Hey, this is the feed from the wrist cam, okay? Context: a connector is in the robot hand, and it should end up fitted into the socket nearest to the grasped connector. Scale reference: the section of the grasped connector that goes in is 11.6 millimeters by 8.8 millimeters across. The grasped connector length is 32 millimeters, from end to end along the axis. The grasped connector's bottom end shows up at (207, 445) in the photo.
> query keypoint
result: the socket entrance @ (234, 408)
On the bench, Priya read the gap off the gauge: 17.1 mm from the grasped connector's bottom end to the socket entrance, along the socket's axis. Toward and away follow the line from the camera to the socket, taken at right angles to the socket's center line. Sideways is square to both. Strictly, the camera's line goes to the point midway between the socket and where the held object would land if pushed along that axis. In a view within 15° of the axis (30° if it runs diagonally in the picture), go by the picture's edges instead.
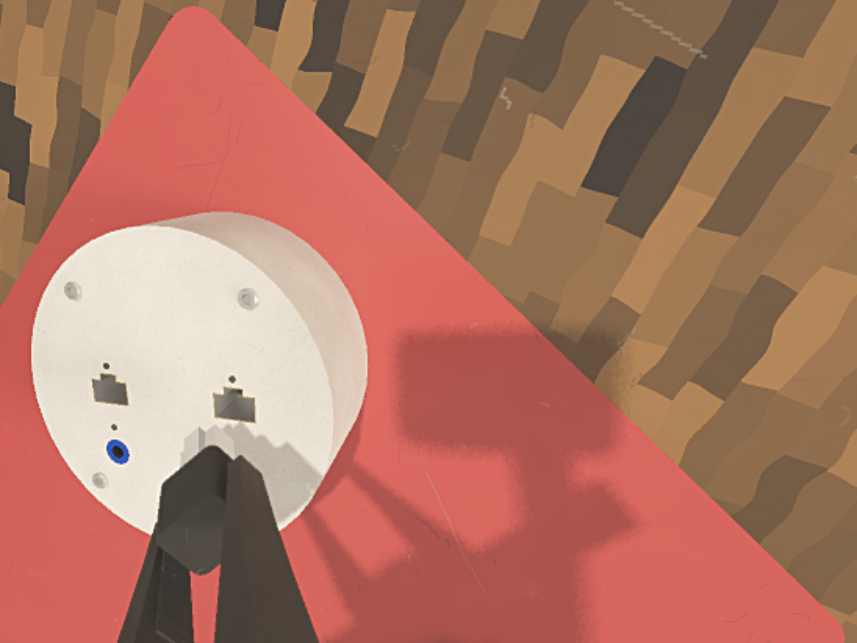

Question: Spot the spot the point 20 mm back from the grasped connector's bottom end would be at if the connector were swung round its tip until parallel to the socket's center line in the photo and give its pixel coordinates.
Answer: (165, 486)

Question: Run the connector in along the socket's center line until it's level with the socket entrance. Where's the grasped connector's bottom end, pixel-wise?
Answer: (235, 417)

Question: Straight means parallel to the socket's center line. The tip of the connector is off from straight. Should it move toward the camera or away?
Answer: toward

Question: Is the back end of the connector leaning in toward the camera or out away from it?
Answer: toward

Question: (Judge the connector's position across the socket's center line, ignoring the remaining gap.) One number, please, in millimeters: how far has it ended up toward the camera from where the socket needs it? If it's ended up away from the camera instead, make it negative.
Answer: -2 mm

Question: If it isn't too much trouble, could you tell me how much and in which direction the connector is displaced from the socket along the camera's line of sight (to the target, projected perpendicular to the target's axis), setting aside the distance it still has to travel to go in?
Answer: 2 mm away from the camera

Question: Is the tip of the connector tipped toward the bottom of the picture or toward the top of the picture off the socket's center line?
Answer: Up

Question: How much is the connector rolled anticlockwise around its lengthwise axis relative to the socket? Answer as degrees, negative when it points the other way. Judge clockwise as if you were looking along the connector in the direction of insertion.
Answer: 38
